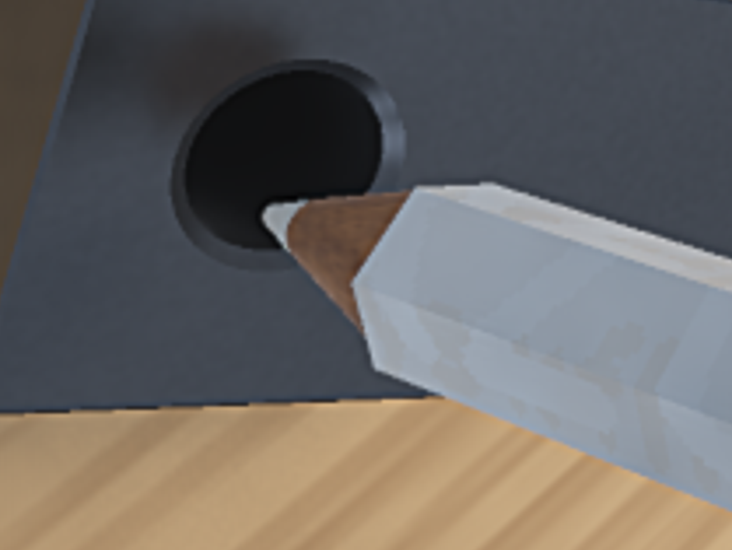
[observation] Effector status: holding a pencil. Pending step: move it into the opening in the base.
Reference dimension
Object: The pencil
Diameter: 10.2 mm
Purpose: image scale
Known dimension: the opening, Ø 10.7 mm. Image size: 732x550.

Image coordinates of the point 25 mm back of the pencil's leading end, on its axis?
(629, 342)
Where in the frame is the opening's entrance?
(293, 165)
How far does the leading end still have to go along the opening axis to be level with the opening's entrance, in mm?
5.8 mm
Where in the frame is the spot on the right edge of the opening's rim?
(388, 138)
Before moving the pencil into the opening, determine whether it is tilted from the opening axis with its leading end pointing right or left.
Left
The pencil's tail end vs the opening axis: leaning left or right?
Right
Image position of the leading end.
(272, 214)
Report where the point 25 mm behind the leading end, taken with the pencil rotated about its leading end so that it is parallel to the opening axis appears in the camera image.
(463, 410)
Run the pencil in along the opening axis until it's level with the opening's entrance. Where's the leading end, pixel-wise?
(237, 179)
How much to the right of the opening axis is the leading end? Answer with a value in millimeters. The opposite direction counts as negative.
-2.9
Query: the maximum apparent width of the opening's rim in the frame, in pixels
210 px
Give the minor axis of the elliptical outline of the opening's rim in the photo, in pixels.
168 px
